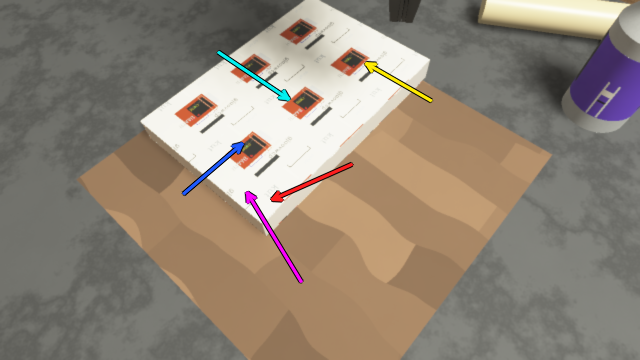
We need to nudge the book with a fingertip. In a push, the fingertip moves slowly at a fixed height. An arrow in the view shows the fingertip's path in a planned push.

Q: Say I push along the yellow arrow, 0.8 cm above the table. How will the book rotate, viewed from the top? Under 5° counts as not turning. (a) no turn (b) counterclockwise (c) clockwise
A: b
